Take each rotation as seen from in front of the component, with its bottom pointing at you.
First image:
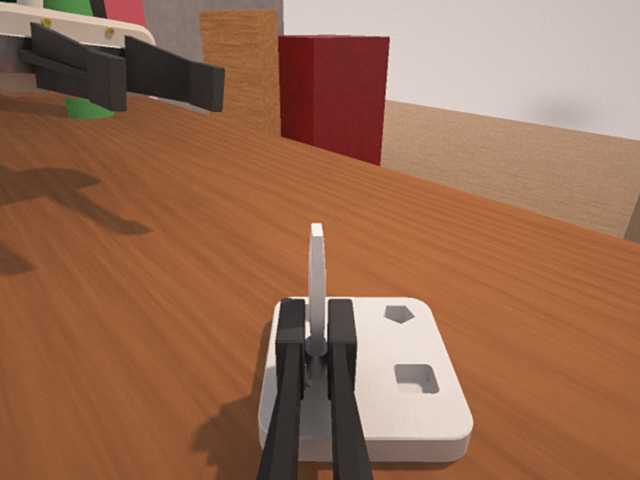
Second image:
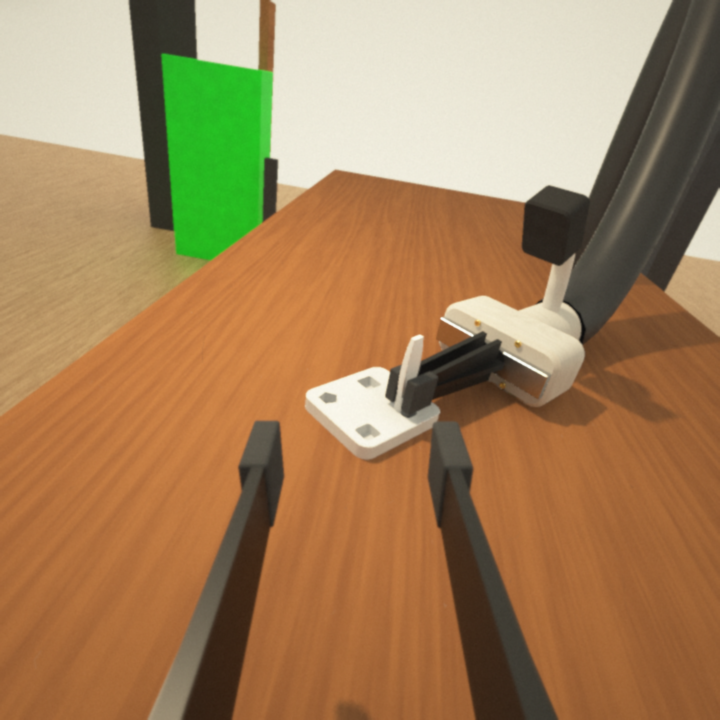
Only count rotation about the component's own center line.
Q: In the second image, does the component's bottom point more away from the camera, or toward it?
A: Away
